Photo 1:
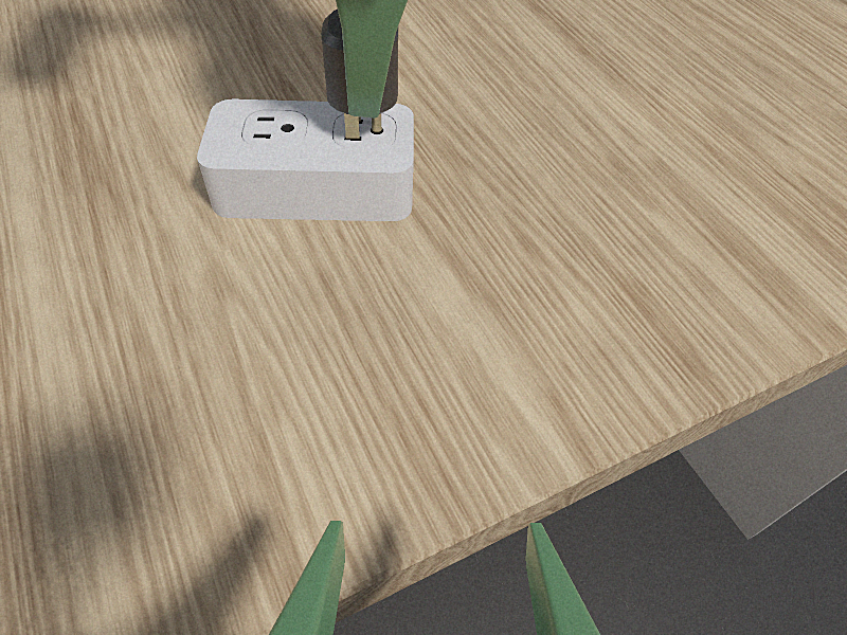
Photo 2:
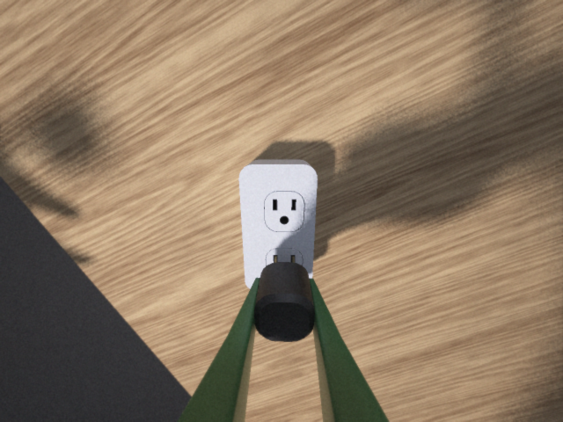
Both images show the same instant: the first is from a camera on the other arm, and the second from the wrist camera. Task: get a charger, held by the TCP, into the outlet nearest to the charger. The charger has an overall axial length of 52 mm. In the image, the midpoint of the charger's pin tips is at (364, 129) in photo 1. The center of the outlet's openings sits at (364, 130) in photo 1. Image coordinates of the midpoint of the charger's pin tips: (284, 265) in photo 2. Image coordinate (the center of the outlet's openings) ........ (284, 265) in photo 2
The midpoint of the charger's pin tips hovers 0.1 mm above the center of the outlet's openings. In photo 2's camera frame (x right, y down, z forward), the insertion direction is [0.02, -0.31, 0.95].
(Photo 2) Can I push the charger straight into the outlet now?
Yes. It's lined up and straight, so guide it straight in.
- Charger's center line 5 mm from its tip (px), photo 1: (364, 120)
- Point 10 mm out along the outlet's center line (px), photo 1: (363, 112)
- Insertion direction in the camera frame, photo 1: [-0.04, 0.59, 0.80]
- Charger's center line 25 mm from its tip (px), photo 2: (284, 287)
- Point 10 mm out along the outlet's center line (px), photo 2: (284, 273)
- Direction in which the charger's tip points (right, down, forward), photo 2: [0.02, -0.31, 0.95]
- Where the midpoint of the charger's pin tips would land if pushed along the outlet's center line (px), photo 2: (284, 265)
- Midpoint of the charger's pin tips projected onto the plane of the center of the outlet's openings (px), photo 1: (364, 129)
